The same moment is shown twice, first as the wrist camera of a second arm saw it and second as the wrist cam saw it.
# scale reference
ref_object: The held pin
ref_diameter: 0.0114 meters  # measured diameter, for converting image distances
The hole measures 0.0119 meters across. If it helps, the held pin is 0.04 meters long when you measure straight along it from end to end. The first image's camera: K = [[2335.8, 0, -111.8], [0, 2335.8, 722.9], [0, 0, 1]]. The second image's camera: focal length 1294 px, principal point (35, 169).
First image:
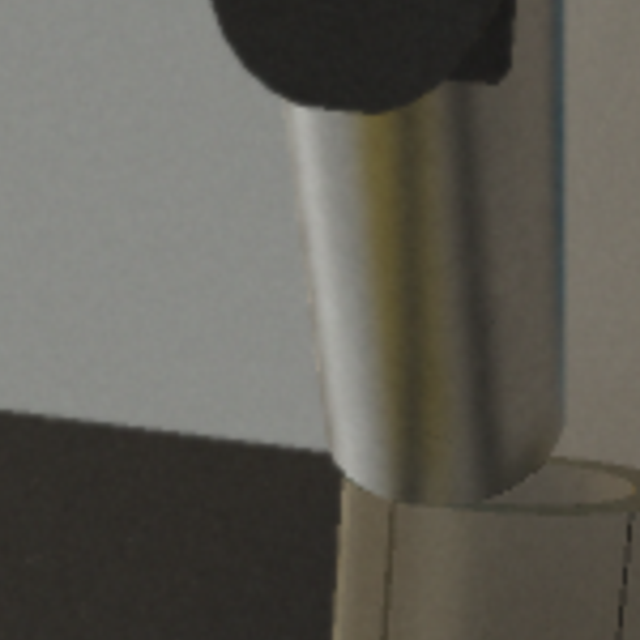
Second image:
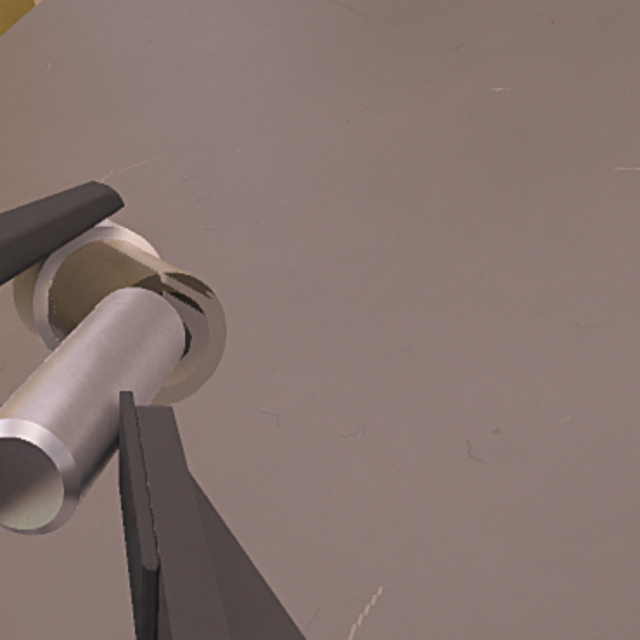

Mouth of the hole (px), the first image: (512, 481)
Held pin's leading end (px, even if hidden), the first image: (444, 431)
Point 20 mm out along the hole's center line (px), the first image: (547, 70)
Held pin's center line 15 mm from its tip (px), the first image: (429, 206)
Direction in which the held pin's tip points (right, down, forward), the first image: [0.23, 0.56, 0.80]
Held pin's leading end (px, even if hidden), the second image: (140, 330)
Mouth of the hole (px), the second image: (164, 339)
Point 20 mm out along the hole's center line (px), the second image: (244, 392)
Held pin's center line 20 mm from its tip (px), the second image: (86, 396)
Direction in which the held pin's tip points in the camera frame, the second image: [0.35, -0.23, 0.91]
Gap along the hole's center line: 3.0 mm
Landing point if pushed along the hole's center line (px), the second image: (130, 323)
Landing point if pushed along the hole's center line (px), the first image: (439, 492)
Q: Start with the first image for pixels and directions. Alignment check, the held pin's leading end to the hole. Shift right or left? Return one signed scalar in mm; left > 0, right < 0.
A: -3.5
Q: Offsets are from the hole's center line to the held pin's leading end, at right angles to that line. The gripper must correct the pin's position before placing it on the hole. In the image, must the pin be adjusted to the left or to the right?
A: To the right
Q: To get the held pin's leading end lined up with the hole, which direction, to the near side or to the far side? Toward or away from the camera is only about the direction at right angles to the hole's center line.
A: Far side
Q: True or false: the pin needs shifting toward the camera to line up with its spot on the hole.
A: False
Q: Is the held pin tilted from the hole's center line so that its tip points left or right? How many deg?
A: 5 deg right
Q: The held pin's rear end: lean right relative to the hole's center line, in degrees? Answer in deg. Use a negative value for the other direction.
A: -5
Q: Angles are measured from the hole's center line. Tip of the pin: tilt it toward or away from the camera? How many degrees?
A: Toward, 40°
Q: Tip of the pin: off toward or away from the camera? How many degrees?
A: Away, 40°
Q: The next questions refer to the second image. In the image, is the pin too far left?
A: Yes
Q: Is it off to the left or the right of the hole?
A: left
